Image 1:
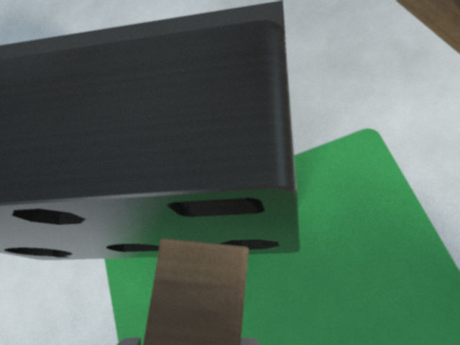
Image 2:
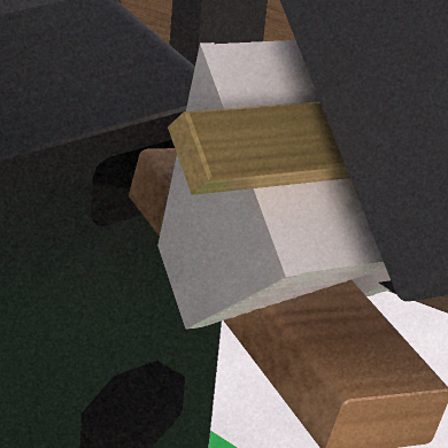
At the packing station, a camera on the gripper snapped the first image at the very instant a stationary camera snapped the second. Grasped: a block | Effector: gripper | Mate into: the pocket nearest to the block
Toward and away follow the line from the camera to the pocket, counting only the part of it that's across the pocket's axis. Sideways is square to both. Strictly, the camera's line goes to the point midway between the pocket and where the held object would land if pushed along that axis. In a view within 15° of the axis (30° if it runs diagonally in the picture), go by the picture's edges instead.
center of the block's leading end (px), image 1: (205,245)
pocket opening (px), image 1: (217,208)
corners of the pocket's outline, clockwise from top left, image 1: (162,202), (259,196), (266,213), (182,217)
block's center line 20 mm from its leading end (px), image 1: (195,326)
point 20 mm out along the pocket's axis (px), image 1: (216,275)
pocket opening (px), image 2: (148,180)
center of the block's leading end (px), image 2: (181,172)
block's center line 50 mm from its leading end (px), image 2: (300,316)
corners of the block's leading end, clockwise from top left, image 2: (140,148), (234,145), (220,195), (126,198)
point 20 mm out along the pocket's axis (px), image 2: (197,228)
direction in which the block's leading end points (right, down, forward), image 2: [-0.35, -0.49, 0.80]
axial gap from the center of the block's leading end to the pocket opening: 13.1 mm
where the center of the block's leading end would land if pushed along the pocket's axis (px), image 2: (148,141)
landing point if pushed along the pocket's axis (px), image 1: (206,198)
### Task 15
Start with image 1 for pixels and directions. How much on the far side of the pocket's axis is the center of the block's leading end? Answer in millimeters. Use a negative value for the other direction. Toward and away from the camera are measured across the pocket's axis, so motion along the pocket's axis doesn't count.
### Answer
-9.8
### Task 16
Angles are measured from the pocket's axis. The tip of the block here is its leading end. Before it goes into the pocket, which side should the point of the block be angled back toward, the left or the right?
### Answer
It should be angled back toward the left.
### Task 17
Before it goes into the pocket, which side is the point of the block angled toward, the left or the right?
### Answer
It's angled toward the right.
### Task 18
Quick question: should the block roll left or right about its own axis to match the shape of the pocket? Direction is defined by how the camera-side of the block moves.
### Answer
left
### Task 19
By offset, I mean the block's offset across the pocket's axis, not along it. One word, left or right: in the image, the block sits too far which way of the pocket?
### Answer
left
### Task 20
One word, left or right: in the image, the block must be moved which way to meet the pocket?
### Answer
right
